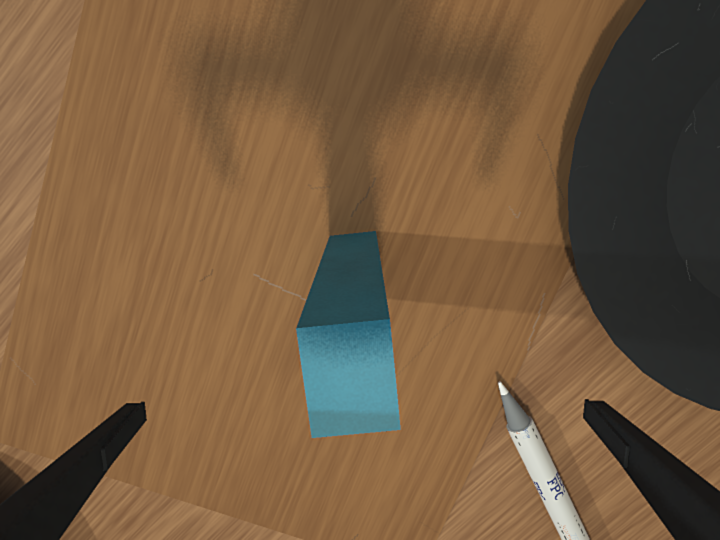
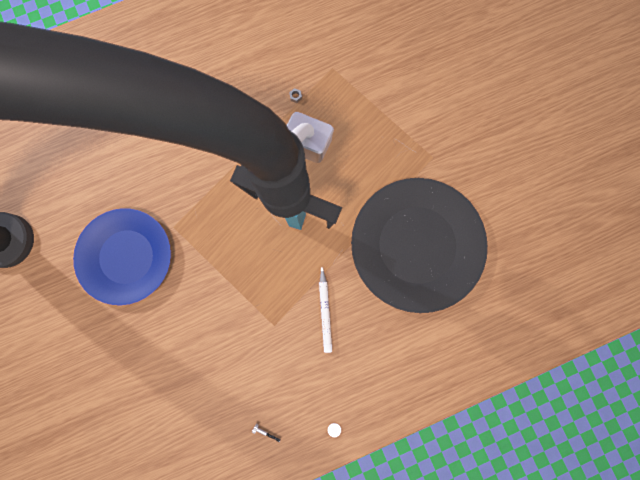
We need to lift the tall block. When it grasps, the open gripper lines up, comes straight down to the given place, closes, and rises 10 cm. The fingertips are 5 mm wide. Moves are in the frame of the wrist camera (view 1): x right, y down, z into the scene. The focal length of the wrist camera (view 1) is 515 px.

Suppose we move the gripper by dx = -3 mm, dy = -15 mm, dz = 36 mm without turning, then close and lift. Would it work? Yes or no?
Yes
